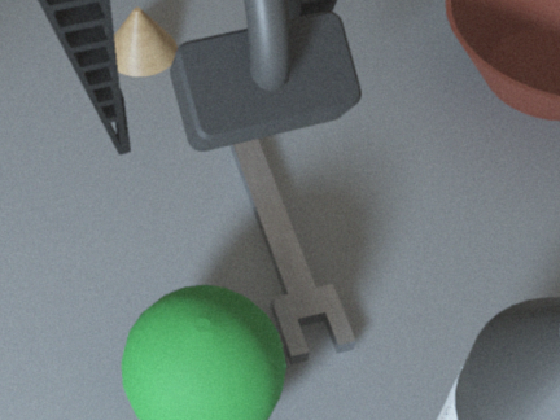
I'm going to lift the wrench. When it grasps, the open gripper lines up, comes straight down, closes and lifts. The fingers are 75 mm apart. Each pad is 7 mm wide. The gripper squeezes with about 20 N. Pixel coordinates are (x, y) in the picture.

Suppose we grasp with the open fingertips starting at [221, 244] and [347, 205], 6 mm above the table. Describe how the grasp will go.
It's held firmly, and lifts cleanly.
